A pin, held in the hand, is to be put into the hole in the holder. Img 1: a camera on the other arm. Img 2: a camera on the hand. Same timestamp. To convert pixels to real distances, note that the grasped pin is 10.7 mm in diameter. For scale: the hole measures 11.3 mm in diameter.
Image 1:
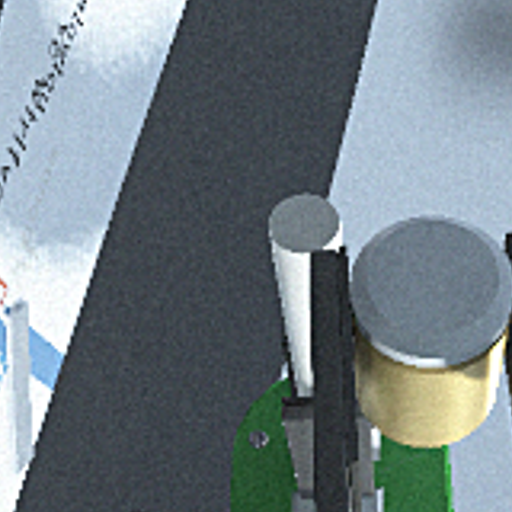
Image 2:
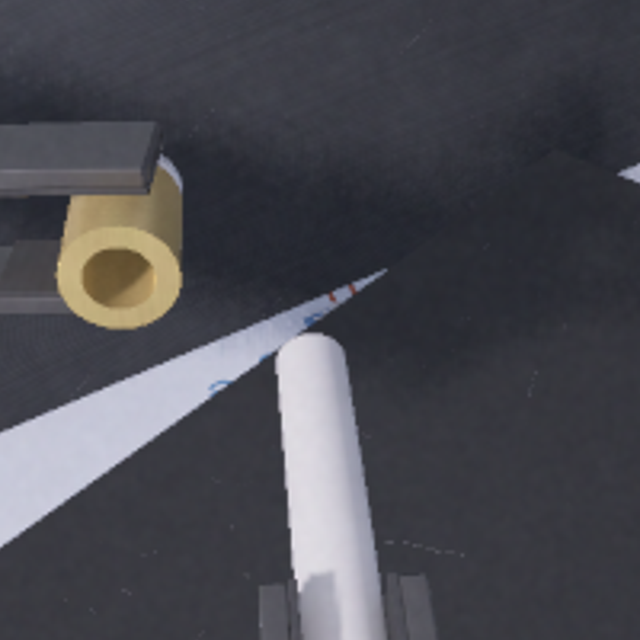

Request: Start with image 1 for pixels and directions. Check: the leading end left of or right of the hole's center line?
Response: Left
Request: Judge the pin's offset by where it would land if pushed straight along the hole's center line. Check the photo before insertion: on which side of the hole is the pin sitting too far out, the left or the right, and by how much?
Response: The left, 16.0 mm
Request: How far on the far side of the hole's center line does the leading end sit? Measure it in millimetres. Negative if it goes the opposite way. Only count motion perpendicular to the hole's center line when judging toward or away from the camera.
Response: +28.3
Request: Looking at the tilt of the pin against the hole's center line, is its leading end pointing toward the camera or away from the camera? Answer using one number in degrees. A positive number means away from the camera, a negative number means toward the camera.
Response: 0
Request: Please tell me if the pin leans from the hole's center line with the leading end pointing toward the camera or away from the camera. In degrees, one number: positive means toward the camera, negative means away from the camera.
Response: 0
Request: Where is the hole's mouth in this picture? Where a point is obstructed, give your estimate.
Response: (426, 382)
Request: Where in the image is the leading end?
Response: (304, 223)
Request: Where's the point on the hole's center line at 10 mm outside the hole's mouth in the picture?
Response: (424, 412)
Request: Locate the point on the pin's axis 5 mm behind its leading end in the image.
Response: (306, 241)
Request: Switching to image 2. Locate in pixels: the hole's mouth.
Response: (118, 279)
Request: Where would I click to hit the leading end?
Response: (310, 360)
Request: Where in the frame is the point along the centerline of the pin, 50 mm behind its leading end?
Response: (341, 618)
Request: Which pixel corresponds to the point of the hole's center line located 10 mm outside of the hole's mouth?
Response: (114, 319)
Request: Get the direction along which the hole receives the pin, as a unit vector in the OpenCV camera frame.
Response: [0.01, -0.66, 0.75]
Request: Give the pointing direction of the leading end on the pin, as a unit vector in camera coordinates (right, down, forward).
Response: [0.01, -0.66, 0.75]
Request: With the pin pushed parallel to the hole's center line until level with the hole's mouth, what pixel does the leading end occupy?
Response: (309, 351)
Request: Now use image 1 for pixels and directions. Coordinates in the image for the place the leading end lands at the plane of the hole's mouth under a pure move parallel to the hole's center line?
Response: (302, 214)
